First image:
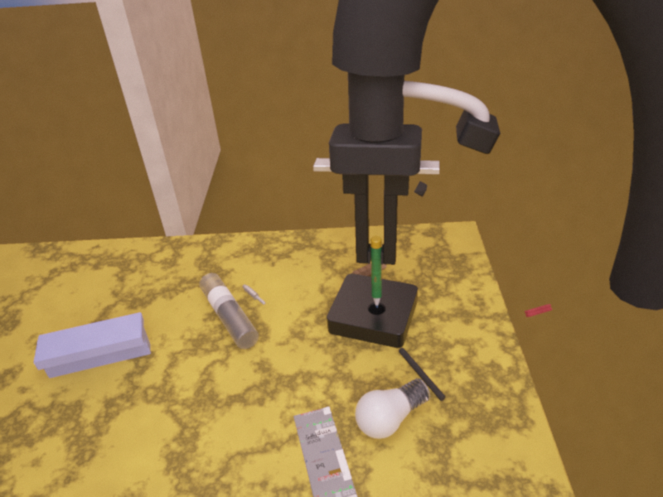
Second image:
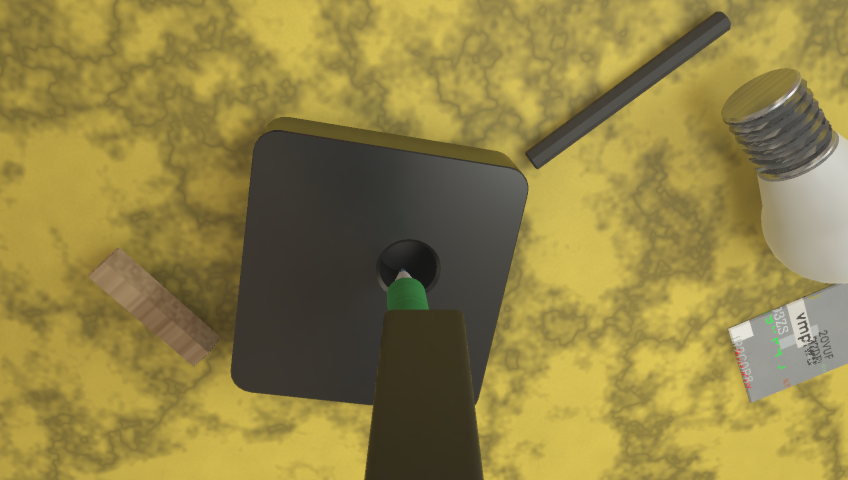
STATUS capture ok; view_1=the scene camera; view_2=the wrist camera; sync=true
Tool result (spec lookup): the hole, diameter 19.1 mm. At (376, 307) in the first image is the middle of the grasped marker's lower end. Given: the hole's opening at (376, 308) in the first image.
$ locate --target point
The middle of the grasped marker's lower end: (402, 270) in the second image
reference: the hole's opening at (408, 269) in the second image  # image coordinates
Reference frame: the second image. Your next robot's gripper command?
It's lined up and straight, so push it straight in.
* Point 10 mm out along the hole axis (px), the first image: (376, 302)
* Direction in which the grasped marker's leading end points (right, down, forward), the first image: [0.06, 0.79, 0.61]
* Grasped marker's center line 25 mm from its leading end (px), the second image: (407, 303)
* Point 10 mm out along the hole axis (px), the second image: (410, 282)
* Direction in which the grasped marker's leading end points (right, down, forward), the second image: [-0.09, -0.35, 0.93]
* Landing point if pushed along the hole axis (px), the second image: (402, 270)
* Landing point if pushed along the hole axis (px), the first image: (376, 307)

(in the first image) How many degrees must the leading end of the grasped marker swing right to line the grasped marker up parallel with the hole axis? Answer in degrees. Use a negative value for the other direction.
0
